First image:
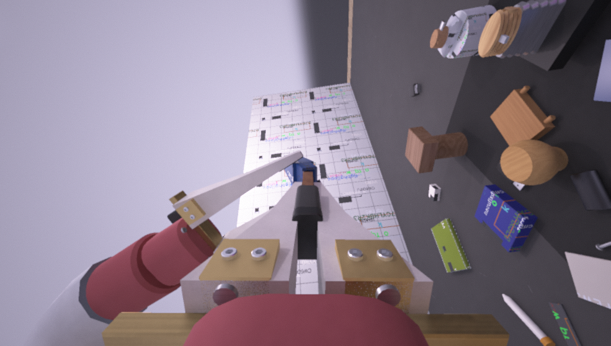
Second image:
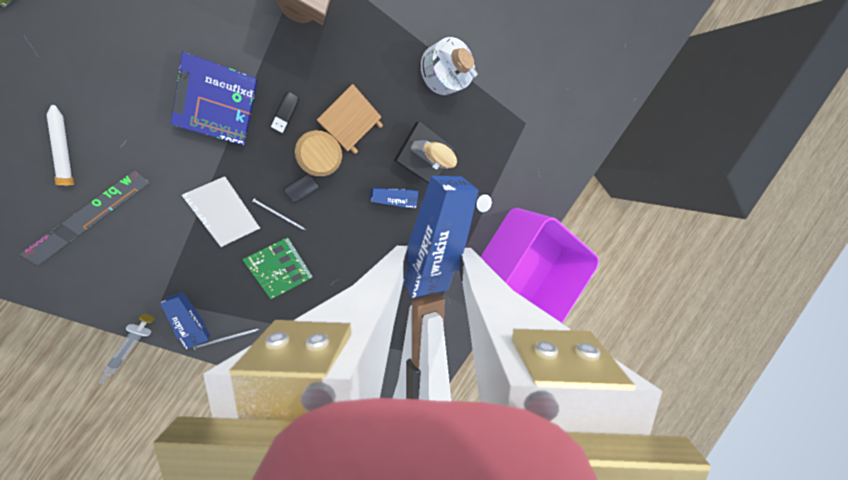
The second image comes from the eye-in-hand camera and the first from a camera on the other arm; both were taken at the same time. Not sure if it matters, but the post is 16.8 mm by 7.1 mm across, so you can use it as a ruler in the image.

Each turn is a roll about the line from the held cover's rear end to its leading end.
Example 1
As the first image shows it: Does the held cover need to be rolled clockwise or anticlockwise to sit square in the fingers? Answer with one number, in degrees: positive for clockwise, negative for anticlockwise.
-30
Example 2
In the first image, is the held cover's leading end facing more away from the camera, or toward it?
Toward
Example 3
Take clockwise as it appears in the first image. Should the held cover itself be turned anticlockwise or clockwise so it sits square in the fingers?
Anticlockwise
